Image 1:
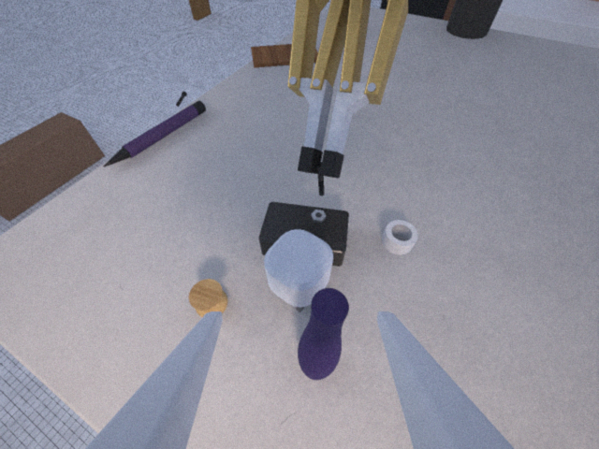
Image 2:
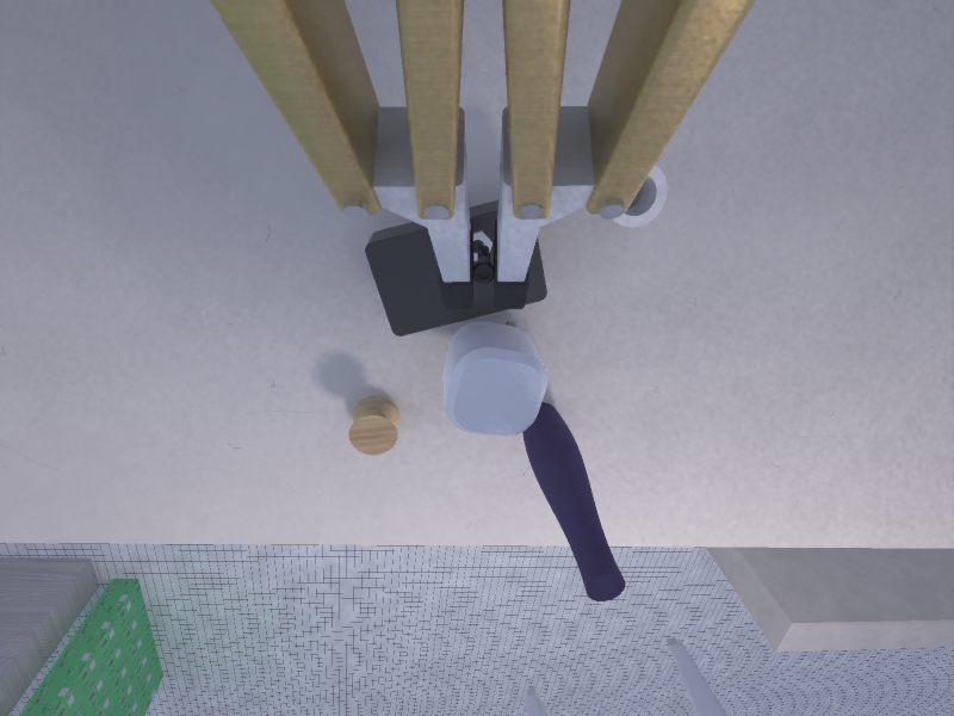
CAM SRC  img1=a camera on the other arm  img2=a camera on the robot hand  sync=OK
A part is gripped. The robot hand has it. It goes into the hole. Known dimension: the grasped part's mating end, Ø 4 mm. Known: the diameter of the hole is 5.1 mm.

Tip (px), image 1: (321, 194)
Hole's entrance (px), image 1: (318, 215)
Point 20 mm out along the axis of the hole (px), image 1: (320, 197)
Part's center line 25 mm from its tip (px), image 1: (320, 166)
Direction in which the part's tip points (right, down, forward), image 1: [0.10, 0.62, 0.78]
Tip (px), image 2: (483, 250)
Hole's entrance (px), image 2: (477, 246)
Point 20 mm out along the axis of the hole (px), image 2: (483, 260)
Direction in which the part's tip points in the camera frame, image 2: [0.00, -0.44, 0.90]
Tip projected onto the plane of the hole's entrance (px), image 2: (477, 237)
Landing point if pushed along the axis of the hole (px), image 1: (320, 211)
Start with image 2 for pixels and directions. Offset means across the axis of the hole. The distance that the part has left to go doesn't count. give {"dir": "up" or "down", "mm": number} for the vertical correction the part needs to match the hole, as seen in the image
{"dir": "down", "mm": 3}
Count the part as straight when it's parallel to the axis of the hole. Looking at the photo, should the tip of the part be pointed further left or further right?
It should be pointed further left.
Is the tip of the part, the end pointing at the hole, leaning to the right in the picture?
Yes
